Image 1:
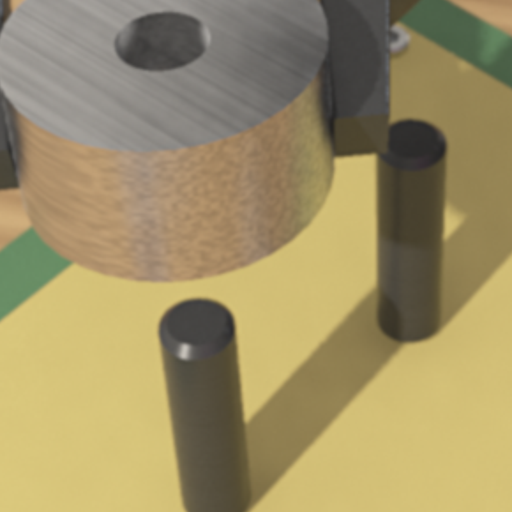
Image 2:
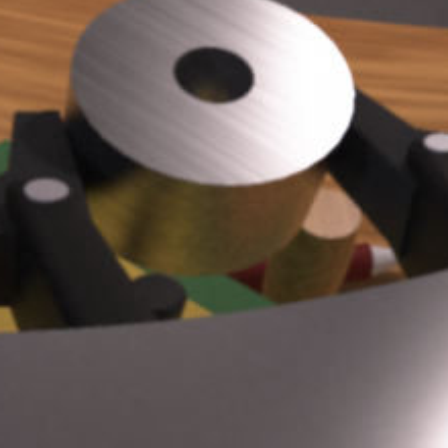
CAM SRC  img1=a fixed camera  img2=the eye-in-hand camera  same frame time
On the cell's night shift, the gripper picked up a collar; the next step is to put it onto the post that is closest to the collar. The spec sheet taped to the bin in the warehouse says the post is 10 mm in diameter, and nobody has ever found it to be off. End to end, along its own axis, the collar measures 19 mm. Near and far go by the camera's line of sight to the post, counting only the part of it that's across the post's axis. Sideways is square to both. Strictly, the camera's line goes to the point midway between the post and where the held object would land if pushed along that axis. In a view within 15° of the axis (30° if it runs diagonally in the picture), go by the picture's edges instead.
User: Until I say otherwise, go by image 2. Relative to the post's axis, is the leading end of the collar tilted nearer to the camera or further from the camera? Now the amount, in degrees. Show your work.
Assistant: Leading end at [186, 171]
10 mm back along its center line: [200, 123]
If it were straight, that would be at [198, 119]
The difference has a component of 4.2 px nearer to the camera
At about 4.88 px/mm, that's 4.2 / 4.88 = 0.9 mm
Its back end leans asin(0.9 / 10) = 5° that way, so its leading end points further from the camera
Answer: Further, 5 degrees
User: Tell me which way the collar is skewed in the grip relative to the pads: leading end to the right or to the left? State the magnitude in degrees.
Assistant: Left, 1 degree
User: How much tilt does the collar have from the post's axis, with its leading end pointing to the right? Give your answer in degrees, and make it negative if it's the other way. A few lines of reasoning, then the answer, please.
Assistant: Leading end at [186, 171]
10 mm back along its center line: [200, 123]
If it were straight, that would be at [198, 119]
The difference has a component of 3.3 px to the right
At about 7.5 px/mm, that's 3.3 / 7.5 = 0.4 mm
Its back end leans asin(0.4 / 10) = 2° that way, so its leading end points to the left
Answer: -2
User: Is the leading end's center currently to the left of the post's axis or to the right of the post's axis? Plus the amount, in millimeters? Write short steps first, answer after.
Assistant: Leading end at [186, 171], post at [157, 291]
Gap along the axis ≈ 28.2 mm
Pushed straight on, it lands at [157, 291]
Its miss has a component of 0.1 px to the right
Scale that way ≈ 6.29 px/mm
Offset = 0.1 / 6.29 = 0.0 mm
Answer: 0.0 mm
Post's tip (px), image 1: [196, 321]
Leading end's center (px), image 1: [178, 171]
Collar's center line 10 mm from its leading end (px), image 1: [170, 105]
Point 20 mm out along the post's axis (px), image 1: [184, 218]
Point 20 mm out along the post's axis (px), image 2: [177, 210]
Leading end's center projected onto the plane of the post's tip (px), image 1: [196, 321]
